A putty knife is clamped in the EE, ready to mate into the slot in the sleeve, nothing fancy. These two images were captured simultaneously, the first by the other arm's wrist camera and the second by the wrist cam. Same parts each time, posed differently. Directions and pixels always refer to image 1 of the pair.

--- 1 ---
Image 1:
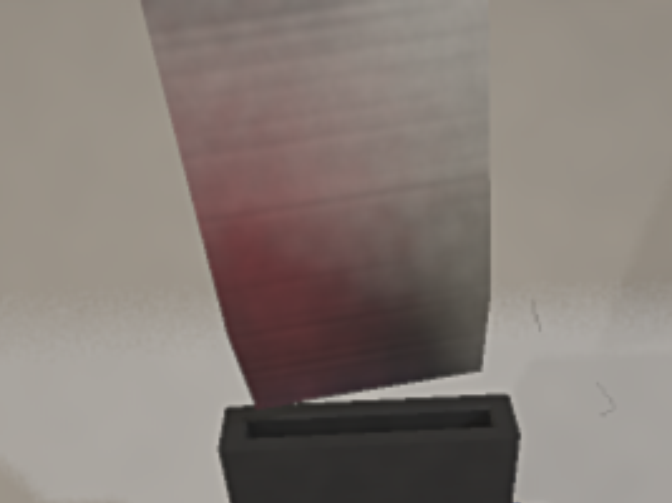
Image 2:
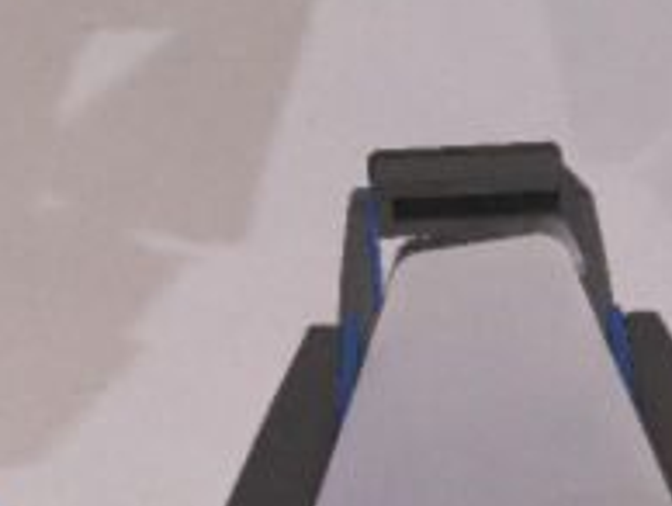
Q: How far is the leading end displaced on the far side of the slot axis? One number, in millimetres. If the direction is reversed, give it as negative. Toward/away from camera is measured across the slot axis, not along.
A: -2.8
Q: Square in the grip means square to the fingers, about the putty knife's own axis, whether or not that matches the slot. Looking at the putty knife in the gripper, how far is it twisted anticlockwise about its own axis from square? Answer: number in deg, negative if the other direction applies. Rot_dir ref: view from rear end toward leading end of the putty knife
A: 7
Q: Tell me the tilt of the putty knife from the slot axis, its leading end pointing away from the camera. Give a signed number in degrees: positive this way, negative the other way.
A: -3
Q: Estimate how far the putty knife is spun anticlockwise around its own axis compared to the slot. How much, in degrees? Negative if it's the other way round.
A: 6
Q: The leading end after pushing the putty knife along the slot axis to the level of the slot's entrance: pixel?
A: [371, 436]

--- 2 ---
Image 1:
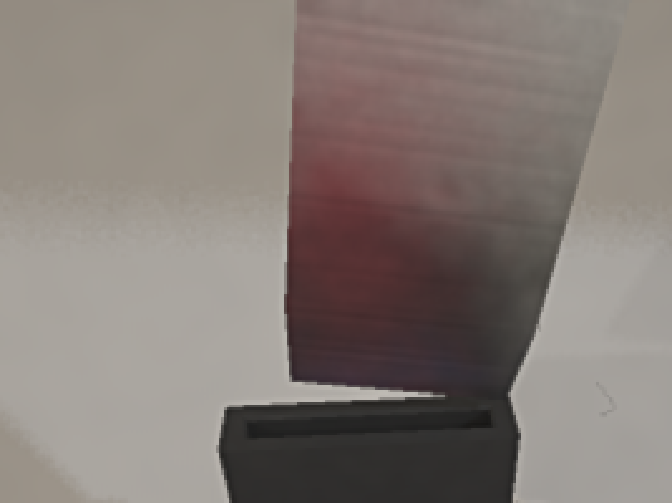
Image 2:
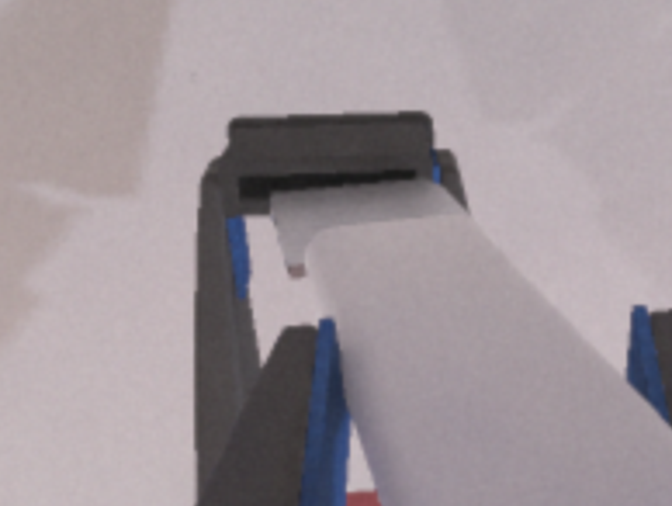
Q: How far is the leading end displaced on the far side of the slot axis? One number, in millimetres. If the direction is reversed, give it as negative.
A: 0.4
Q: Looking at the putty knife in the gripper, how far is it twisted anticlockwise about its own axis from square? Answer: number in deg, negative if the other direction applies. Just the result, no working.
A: 0
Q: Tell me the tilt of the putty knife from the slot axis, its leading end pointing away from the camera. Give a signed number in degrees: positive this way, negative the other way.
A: -1
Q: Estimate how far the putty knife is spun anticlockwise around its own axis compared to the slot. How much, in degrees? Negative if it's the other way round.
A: 1
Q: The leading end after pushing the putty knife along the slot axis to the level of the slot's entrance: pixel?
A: [401, 418]

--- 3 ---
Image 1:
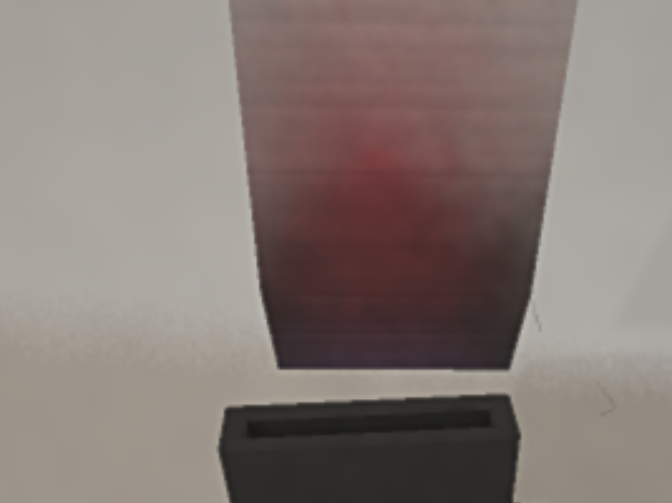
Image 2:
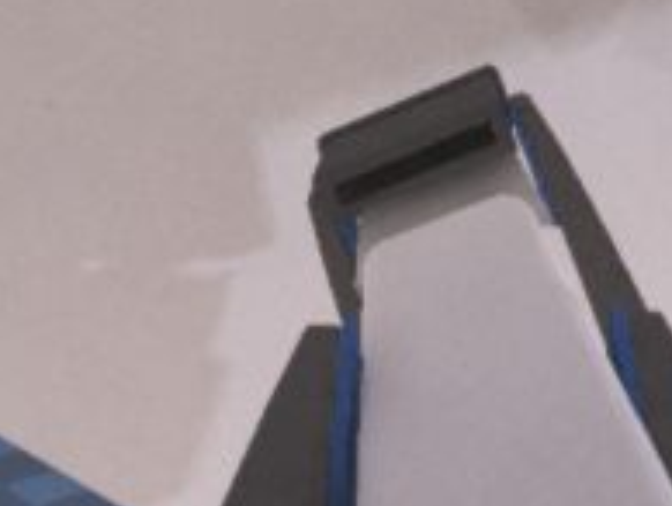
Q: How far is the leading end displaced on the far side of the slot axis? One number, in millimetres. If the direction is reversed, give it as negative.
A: -2.0
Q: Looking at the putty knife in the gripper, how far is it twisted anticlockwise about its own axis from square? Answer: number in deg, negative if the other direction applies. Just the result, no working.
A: 19
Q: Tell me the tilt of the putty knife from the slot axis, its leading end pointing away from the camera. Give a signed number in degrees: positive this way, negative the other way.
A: 0
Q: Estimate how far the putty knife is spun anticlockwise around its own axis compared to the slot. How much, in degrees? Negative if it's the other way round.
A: -1
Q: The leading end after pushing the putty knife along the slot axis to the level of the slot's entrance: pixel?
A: [395, 431]
